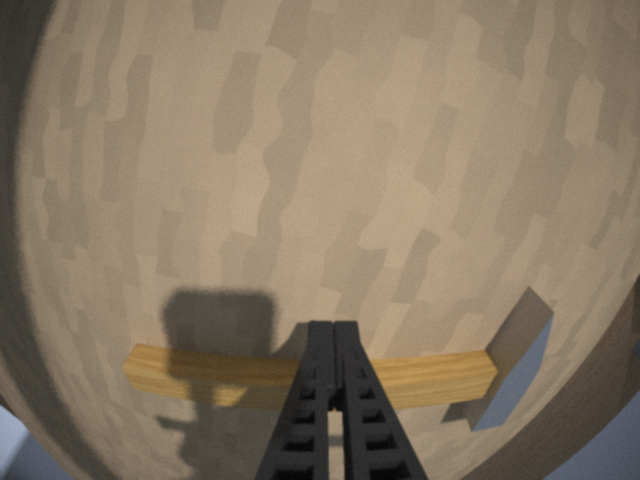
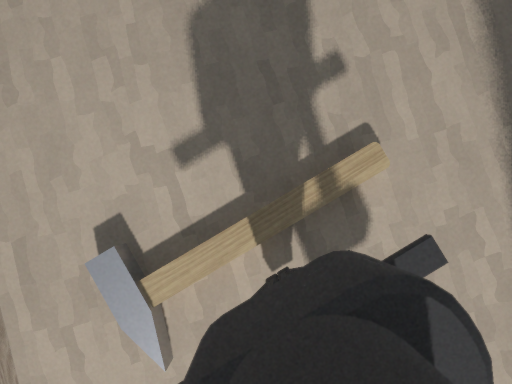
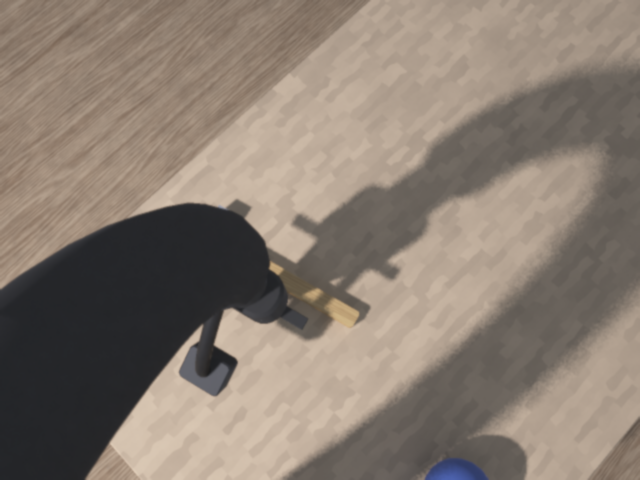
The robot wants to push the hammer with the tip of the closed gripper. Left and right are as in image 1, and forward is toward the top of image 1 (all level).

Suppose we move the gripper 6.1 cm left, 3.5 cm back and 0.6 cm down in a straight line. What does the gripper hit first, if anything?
The hammer
